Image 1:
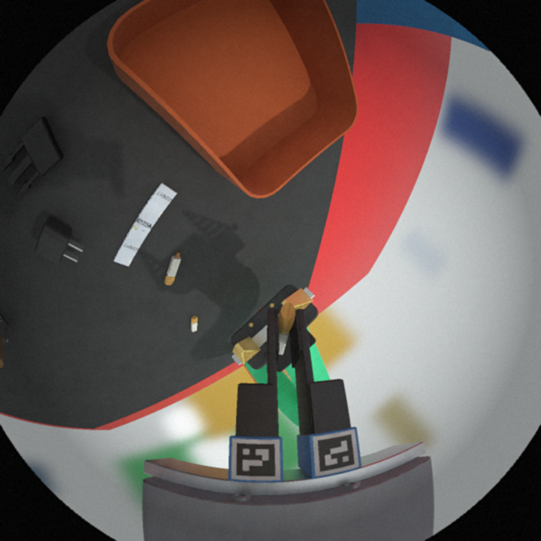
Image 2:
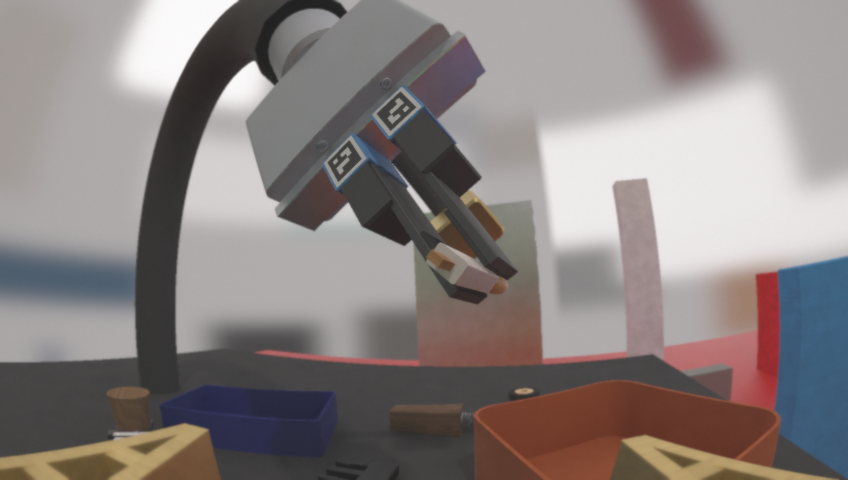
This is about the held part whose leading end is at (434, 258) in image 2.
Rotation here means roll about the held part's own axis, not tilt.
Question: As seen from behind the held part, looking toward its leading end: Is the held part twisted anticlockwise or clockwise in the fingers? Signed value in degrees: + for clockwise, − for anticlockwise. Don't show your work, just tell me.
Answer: 15.0
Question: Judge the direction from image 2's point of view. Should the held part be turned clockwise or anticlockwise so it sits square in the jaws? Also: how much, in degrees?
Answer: clockwise, 15.0 degrees
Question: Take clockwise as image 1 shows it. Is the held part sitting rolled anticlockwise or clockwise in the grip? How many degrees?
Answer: clockwise, 15.0 degrees
